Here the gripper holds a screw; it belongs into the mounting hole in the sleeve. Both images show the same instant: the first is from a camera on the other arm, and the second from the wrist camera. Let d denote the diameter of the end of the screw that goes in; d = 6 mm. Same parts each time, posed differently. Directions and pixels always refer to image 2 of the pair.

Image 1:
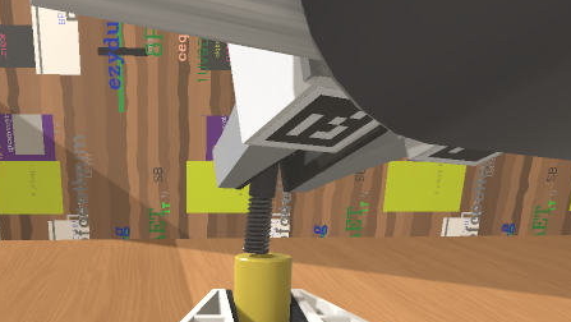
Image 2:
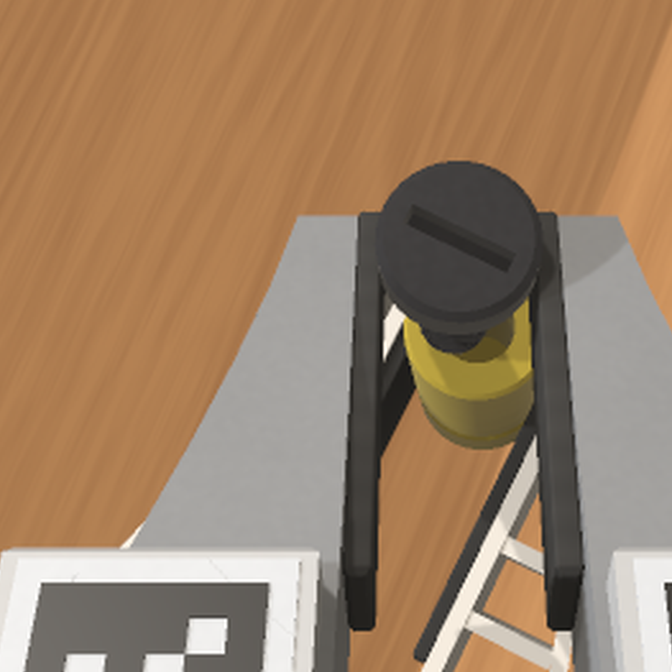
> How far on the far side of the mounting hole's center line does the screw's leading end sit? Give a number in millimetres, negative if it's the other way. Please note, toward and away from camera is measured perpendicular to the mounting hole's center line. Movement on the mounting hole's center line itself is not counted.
0
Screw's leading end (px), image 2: (453, 321)

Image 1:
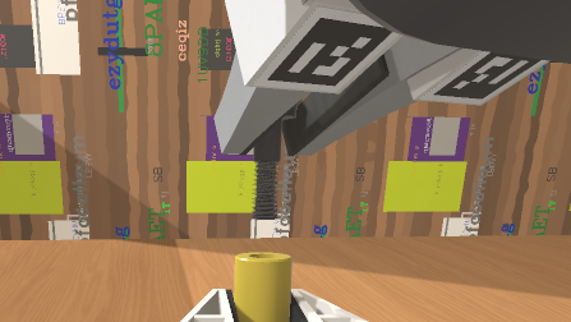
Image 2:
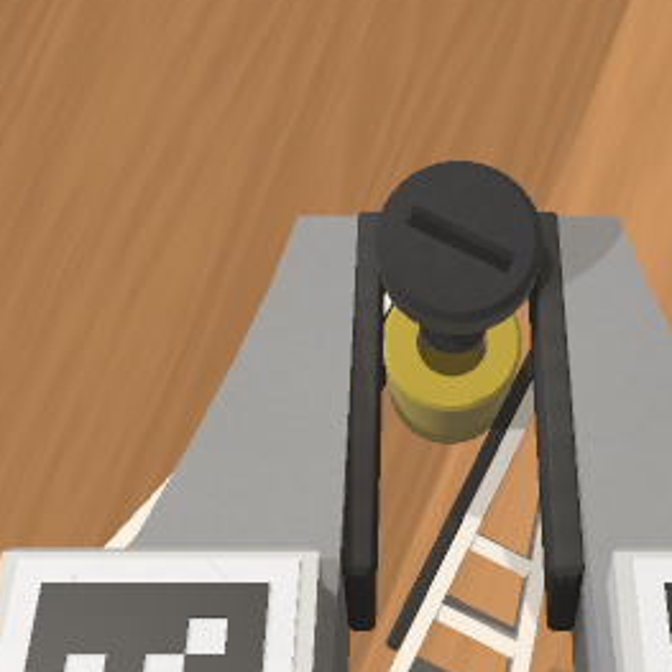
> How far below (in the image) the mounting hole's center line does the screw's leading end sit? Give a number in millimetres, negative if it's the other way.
0
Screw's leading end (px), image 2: (453, 321)
